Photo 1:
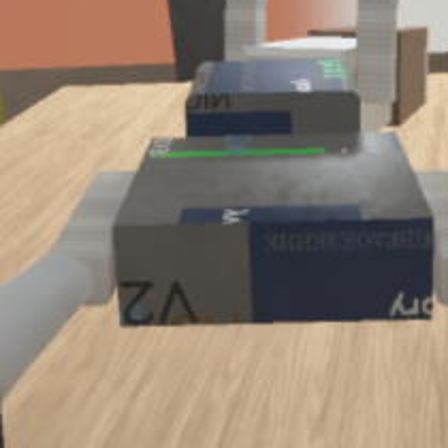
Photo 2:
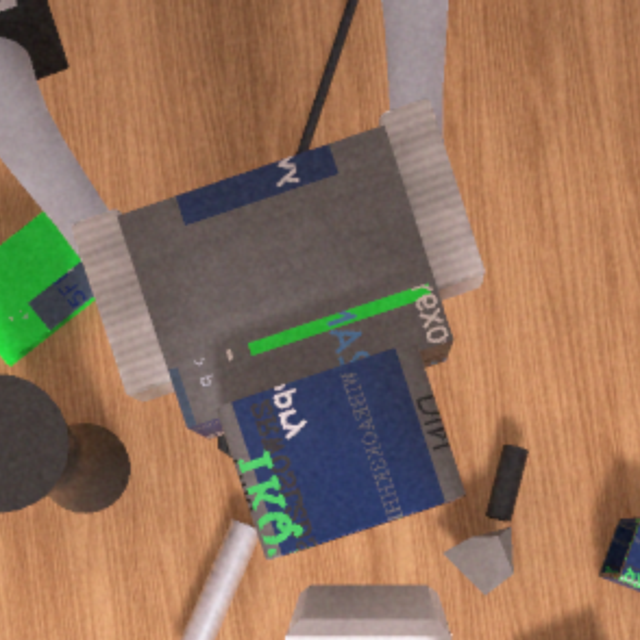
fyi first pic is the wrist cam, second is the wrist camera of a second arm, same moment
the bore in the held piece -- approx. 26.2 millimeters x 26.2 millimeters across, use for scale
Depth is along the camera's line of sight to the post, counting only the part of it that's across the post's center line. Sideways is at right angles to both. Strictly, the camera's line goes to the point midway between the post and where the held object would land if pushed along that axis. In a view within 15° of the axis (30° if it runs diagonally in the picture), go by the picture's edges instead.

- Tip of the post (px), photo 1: (290, 102)
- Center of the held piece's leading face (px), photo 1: (274, 131)
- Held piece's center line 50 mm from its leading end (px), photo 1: (274, 243)
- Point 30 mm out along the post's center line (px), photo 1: (243, 120)
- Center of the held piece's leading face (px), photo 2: (368, 528)
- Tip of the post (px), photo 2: (368, 601)
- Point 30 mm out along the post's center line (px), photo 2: (368, 415)
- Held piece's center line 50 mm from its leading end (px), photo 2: (274, 242)
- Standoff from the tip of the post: 11.2 mm
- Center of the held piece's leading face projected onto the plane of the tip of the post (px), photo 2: (368, 593)
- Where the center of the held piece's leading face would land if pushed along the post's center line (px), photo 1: (290, 124)

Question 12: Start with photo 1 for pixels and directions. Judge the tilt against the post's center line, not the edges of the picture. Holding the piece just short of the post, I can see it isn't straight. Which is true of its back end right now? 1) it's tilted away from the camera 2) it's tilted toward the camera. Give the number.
2

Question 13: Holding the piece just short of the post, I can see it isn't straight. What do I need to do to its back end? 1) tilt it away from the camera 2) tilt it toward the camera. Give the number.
1

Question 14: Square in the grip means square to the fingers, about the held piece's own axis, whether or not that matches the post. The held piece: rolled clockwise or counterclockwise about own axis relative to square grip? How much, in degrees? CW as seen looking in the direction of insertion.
Counterclockwise, 1.6°

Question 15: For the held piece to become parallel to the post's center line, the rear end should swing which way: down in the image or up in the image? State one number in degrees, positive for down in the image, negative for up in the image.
-17.0

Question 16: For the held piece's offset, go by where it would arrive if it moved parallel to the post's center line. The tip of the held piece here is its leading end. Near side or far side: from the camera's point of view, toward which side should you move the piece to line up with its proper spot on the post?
Near side

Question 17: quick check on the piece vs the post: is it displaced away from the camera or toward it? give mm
away from the camera, 2.0 mm
